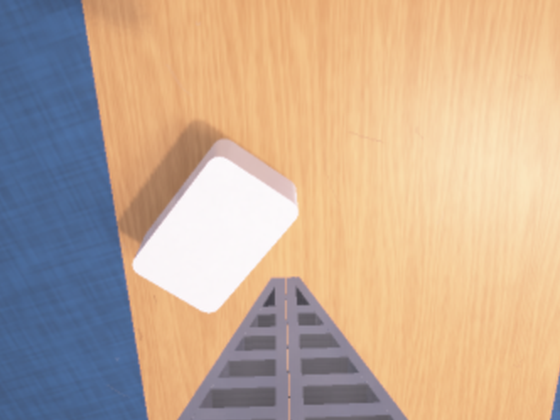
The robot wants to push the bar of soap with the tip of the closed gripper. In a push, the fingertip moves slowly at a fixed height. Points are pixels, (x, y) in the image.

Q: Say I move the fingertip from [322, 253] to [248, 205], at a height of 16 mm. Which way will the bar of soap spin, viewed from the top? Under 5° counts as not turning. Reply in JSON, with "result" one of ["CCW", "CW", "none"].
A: {"result": "CCW"}
